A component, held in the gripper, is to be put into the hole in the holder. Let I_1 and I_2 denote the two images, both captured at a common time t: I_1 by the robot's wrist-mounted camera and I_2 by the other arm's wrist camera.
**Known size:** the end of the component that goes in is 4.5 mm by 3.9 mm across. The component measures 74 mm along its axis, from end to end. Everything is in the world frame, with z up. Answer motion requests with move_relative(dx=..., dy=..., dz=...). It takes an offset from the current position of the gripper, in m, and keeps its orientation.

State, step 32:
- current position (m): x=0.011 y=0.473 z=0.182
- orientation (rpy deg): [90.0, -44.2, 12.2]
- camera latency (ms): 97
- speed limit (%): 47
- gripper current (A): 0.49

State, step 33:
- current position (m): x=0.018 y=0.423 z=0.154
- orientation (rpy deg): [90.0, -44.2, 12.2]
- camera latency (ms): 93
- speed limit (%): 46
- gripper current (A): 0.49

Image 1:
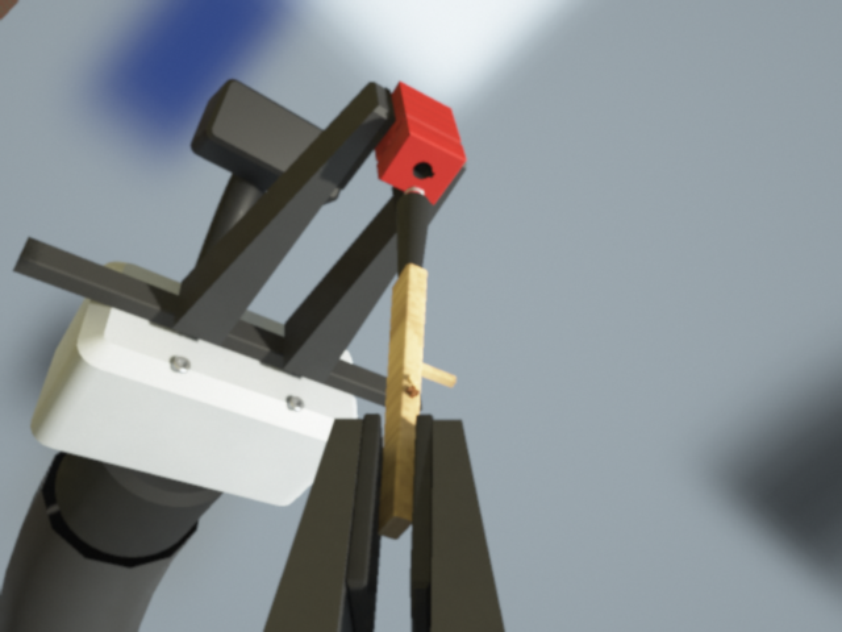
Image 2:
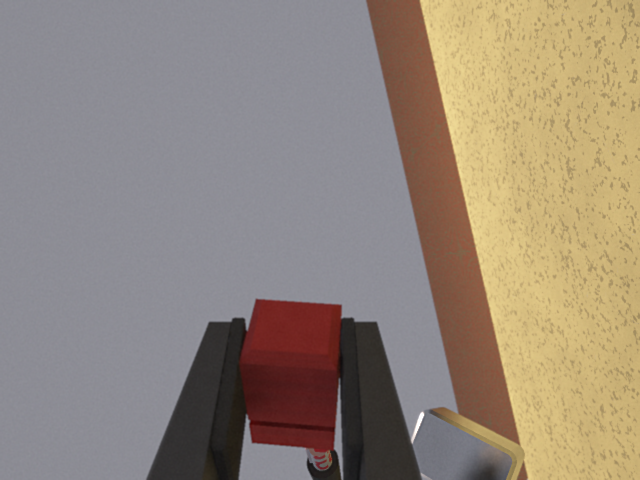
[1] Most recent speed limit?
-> 46%
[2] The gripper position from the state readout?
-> x=0.018 y=0.423 z=0.154
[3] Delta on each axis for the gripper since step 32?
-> x=0.007 y=-0.050 z=-0.028
